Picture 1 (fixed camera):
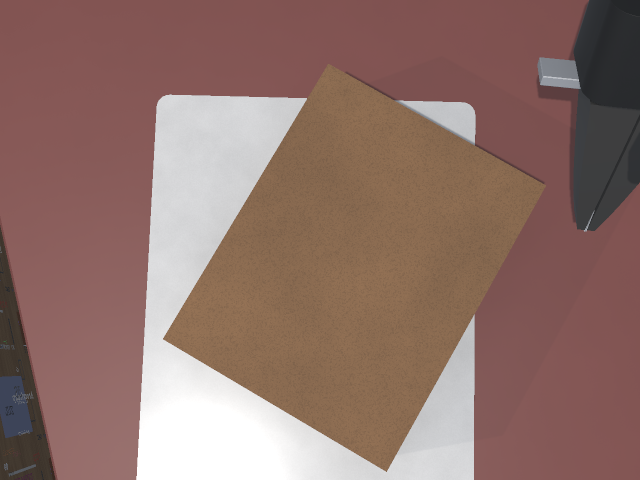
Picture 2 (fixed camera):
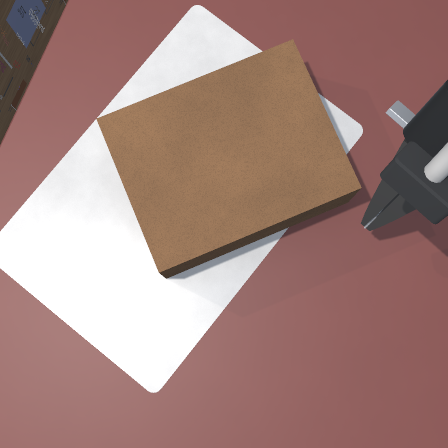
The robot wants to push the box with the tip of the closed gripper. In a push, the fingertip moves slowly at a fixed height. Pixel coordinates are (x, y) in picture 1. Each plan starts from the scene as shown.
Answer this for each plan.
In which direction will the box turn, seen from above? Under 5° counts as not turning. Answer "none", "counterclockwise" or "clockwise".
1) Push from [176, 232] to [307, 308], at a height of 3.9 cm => counterclockwise
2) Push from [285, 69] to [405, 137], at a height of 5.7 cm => clockwise
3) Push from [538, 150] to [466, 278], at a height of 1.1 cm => clockwise
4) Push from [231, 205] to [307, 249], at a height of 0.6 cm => none
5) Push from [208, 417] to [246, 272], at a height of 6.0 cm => clockwise
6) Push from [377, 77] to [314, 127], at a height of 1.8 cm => counterclockwise
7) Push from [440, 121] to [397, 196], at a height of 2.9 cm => none
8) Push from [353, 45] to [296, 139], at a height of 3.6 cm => counterclockwise
